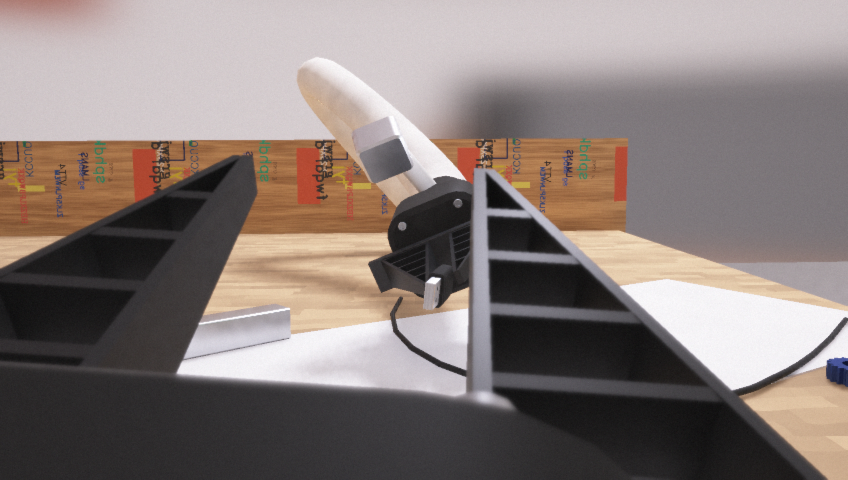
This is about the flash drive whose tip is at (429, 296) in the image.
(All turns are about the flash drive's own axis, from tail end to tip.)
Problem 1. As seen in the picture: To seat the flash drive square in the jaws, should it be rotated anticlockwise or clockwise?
anticlockwise
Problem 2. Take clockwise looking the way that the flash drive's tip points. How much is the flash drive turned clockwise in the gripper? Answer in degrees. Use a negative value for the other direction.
-29.6
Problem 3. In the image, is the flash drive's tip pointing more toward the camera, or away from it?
toward
